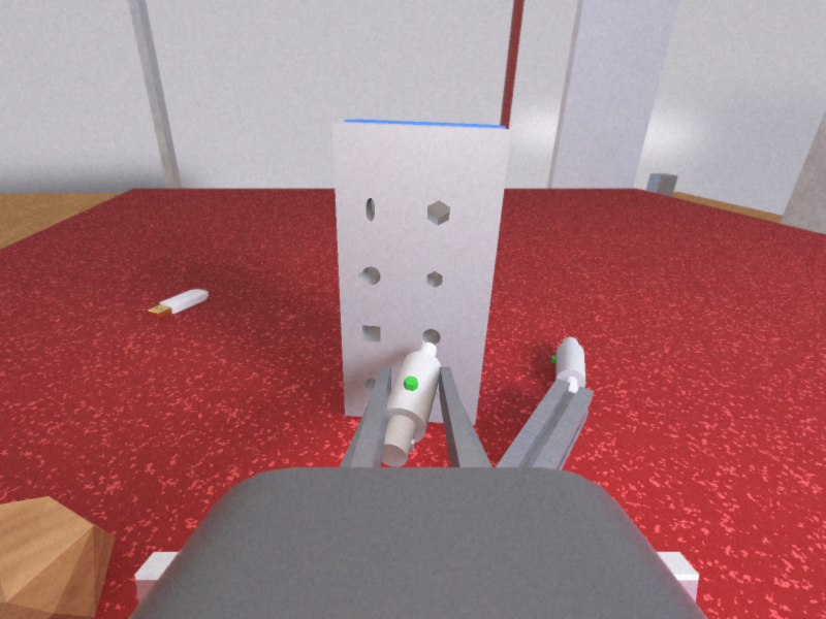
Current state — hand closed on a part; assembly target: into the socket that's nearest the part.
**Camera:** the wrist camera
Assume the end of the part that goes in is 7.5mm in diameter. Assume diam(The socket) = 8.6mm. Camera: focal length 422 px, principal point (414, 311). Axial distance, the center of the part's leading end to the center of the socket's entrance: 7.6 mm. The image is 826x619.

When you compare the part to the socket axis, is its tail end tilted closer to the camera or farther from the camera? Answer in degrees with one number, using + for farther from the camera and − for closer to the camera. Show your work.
Leading end at (428, 348)
50 mm back along its center line: (401, 426)
If it were straight, that would be at (423, 419)
The difference has a component of 10.1 px farther from the camera
At about 2.18 px/mm, that's 10.1 / 2.18 = 4.6 mm
Its tail end leans asin(4.6 / 50) = 5° that way, so its leading end points closer to the camera
Final answer: 5

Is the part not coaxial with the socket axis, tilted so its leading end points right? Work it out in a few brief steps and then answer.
Leading end at (428, 348)
50 mm back along its center line: (401, 426)
If it were straight, that would be at (423, 419)
The difference has a component of 20.8 px left
At about 2.76 px/mm, that's 20.8 / 2.76 = 7.5 mm
Its tail end leans asin(7.5 / 50) = 9° that way, so its leading end points right
Final answer: yes

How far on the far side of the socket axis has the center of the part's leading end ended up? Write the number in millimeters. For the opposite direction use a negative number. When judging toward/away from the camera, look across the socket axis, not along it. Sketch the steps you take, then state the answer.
Leading end at (428, 348), socket at (431, 337)
Gap along the axis ≈ 7.6 mm
Pushed straight in, it lands at (429, 340)
Its miss has a component of 3.4 px farther from the camera
Scale that way ≈ 1.82 px/mm
Offset = 3.4 / 1.82 = 1.9 mm
Final answer: 1.9
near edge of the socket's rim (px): (431, 329)
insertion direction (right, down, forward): [0.07, -0.42, 0.90]
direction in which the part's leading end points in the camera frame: [0.22, -0.49, 0.84]
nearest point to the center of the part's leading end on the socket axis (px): (430, 345)
